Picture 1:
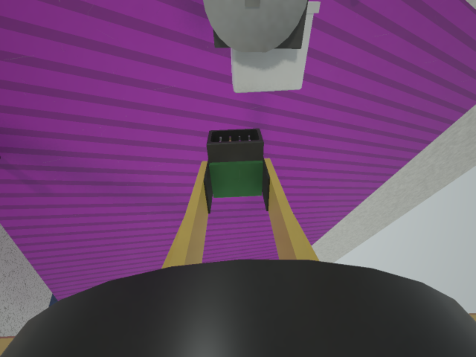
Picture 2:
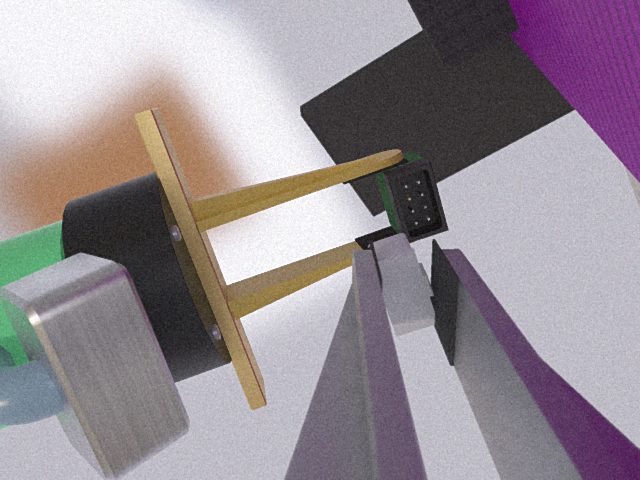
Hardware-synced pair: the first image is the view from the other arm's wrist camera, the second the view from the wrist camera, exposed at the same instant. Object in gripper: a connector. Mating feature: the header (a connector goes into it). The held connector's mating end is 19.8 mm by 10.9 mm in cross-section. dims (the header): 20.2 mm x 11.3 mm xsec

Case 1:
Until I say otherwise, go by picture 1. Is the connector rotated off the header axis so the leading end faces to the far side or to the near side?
Far side
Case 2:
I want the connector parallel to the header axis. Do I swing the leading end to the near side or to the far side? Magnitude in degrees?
5° to the near side
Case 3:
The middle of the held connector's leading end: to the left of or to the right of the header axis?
Right
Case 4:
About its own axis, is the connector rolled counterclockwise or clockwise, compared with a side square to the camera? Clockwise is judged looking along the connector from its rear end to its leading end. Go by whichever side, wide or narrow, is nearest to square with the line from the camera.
Counterclockwise
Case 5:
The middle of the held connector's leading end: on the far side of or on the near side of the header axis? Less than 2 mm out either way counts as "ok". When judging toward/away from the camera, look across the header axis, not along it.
Near side
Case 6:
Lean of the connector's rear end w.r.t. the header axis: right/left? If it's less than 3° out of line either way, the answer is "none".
none
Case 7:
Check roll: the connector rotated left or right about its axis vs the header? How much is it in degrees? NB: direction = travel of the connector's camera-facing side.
2° right
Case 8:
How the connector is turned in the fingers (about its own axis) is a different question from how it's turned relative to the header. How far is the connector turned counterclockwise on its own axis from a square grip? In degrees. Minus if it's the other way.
19
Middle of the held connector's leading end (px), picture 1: [265, 85]
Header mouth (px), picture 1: [234, 135]
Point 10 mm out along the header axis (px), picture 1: [233, 112]
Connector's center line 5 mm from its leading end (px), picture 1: [266, 67]
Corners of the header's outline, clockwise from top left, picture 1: [212, 131], [256, 129], [259, 140], [210, 142]
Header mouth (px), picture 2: [418, 204]
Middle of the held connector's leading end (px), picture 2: [396, 269]
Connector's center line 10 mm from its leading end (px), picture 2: [400, 281]
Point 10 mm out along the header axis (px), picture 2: [426, 210]
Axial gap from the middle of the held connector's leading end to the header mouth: 22.6 mm
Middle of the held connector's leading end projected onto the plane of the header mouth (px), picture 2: [382, 247]
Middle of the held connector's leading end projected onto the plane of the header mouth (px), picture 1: [262, 150]
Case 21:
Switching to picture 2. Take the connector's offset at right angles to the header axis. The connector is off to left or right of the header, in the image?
Left
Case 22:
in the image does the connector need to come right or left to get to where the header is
right
